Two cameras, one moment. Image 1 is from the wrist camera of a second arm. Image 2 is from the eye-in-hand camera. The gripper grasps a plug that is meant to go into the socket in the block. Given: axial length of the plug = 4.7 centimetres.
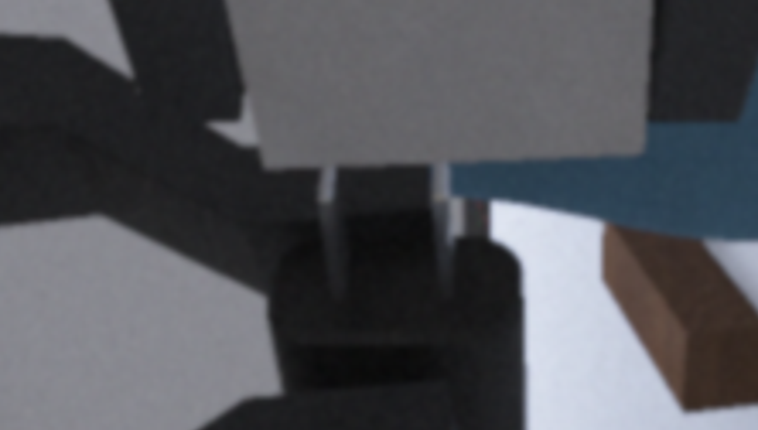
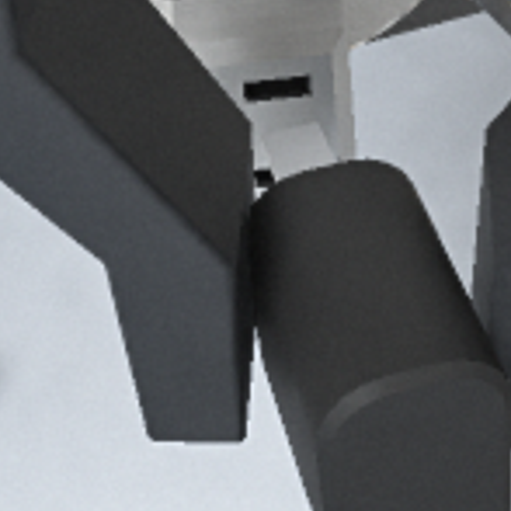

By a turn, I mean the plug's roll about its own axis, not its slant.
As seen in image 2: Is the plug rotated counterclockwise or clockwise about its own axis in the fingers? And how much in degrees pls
counterclockwise, 5°
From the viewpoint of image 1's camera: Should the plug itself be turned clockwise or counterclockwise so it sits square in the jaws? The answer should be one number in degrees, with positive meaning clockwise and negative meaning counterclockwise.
-5
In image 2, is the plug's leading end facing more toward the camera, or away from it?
away
